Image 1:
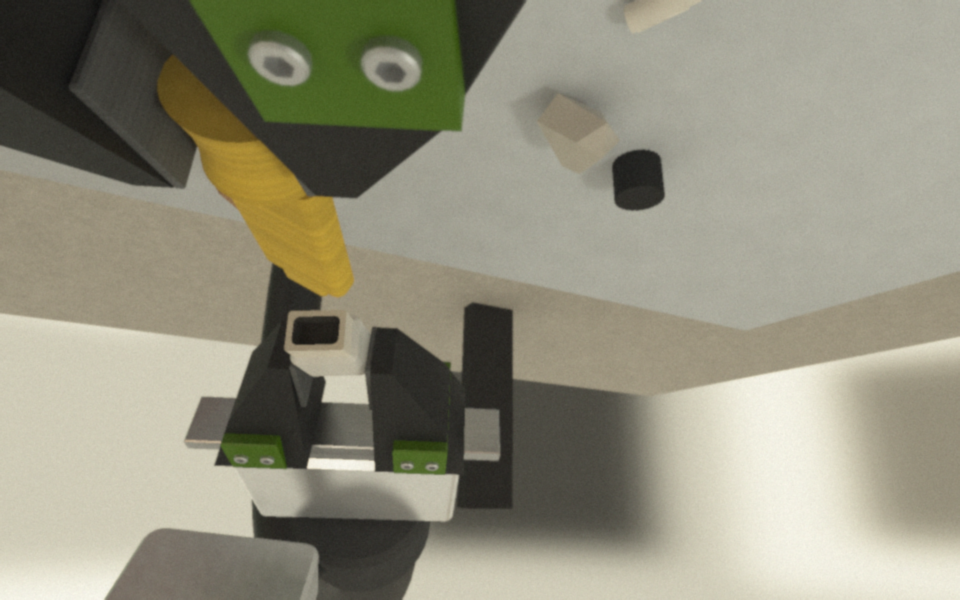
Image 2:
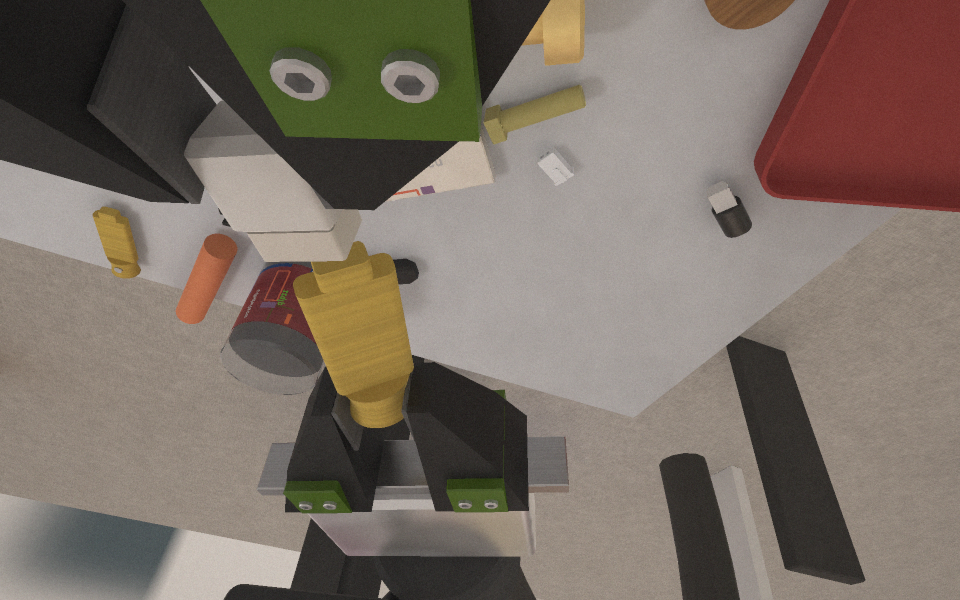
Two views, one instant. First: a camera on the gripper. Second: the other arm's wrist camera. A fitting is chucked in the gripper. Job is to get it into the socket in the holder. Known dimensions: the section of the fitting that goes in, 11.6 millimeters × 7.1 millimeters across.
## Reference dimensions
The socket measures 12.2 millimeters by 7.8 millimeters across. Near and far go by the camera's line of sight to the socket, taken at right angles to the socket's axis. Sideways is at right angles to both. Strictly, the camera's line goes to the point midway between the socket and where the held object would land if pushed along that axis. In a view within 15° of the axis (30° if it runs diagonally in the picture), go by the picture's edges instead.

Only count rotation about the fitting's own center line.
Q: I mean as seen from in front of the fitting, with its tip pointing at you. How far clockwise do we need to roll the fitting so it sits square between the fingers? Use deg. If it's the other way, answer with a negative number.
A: +24
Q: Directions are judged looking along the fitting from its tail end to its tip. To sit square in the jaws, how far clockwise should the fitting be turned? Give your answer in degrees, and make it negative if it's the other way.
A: -24
